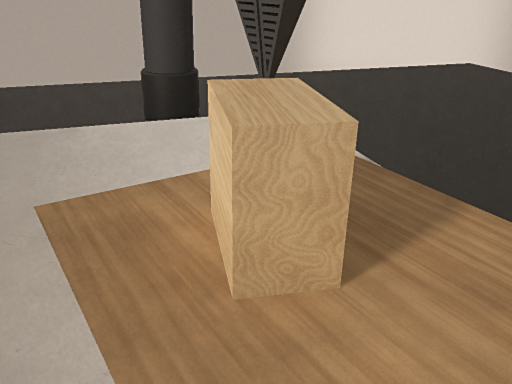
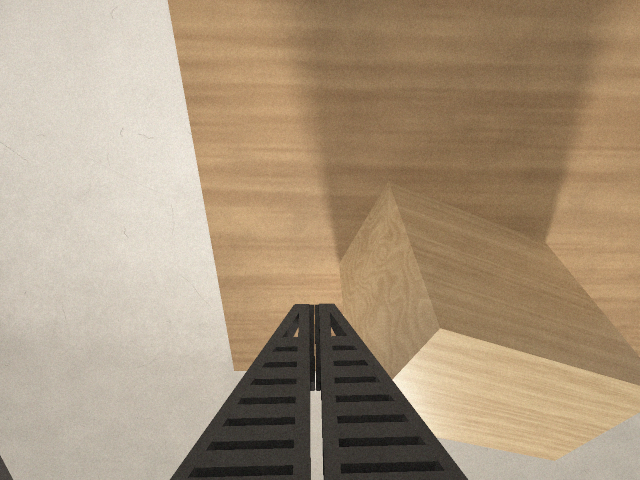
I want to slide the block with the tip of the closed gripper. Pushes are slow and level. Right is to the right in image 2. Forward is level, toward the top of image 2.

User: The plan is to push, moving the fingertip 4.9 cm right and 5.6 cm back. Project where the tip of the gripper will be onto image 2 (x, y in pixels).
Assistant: (437, 402)

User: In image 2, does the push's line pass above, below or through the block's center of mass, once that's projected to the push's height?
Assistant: Below it

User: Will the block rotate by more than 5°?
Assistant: Yes

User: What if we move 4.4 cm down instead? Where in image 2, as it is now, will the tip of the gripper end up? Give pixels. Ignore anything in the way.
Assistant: (313, 228)

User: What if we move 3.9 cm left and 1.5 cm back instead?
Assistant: (197, 341)

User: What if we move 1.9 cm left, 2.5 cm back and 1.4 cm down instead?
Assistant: (264, 328)

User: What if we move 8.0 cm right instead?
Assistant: (566, 304)
